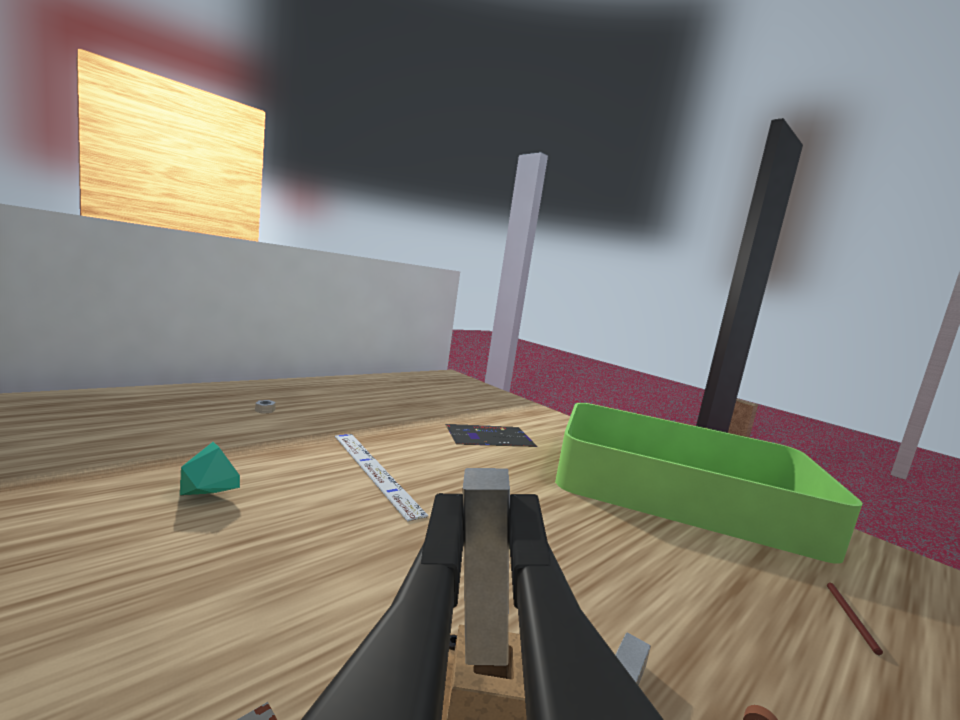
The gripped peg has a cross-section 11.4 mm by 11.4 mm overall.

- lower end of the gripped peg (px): (486, 646)
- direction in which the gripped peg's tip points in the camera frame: [0.01, 0.98, 0.20]
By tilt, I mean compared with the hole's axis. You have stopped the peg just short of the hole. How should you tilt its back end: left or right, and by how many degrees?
Right, 8°
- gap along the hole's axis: 11 mm
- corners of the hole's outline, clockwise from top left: (475, 639), (512, 645), (514, 679), (473, 672)
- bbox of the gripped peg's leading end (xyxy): [464, 629, 508, 665]
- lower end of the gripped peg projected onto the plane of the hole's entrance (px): (481, 679)
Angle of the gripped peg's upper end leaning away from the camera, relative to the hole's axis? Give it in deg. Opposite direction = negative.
-2
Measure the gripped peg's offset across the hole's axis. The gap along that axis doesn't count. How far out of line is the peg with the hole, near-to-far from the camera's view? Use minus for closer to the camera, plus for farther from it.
-8 mm
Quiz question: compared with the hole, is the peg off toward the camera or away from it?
Toward it
